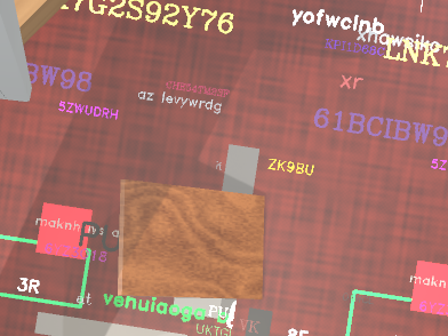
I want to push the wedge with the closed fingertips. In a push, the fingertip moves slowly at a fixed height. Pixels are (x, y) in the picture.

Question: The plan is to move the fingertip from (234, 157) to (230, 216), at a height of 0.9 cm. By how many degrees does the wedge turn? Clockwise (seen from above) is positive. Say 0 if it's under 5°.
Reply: 14
